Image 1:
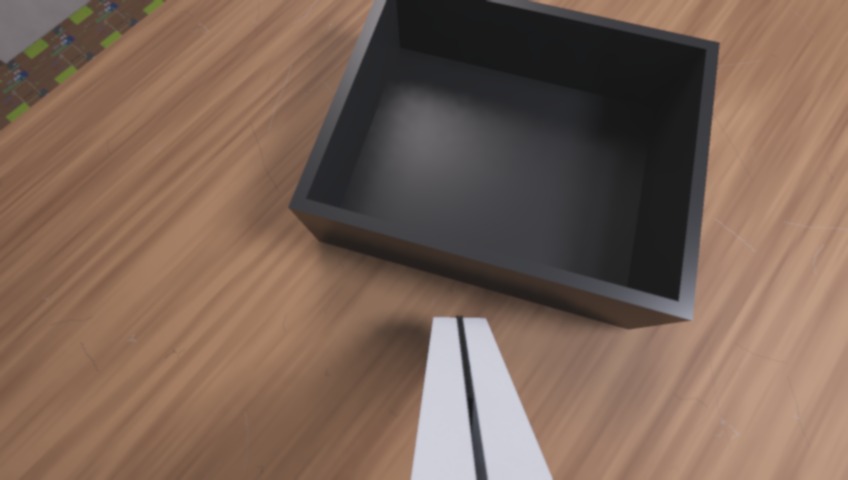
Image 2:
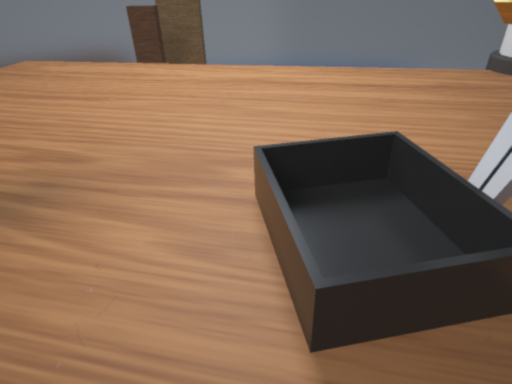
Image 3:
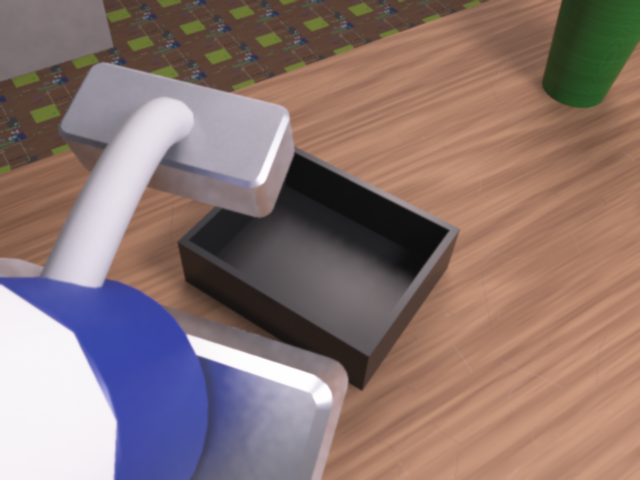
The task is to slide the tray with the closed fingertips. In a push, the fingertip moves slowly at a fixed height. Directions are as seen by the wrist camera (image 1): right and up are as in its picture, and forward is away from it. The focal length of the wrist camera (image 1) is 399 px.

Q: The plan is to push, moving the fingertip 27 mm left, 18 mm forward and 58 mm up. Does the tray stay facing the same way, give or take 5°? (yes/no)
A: no

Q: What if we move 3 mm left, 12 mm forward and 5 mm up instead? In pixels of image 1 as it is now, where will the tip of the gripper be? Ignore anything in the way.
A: [446, 310]

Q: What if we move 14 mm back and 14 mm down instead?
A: [461, 394]

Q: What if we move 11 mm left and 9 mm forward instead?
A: [424, 326]
